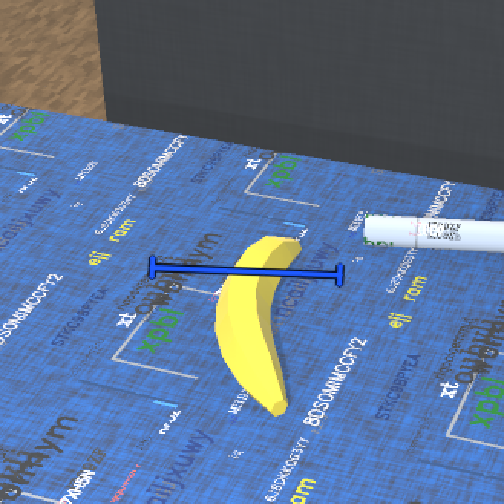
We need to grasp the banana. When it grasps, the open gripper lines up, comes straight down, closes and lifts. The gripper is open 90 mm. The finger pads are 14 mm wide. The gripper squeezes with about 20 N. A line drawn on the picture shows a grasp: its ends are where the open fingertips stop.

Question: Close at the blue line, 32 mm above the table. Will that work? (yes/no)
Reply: no
